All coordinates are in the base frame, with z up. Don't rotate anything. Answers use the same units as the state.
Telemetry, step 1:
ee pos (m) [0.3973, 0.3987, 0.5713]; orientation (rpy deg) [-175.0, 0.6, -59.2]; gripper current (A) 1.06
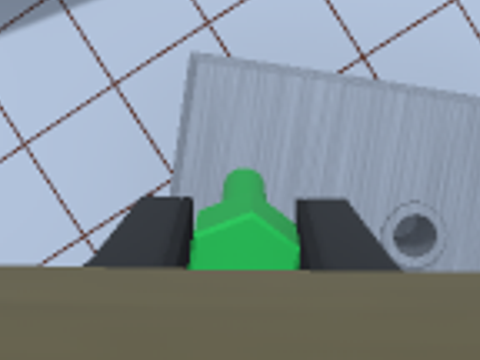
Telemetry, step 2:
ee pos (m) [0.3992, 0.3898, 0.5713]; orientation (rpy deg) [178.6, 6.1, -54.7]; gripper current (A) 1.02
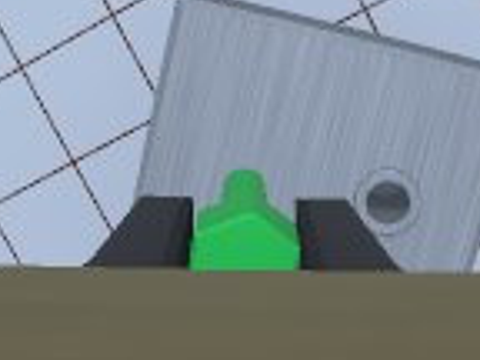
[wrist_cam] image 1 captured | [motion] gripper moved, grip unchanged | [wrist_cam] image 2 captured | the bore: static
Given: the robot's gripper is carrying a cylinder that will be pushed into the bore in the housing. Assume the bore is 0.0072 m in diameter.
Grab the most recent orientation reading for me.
[178.6, 6.1, -54.7]
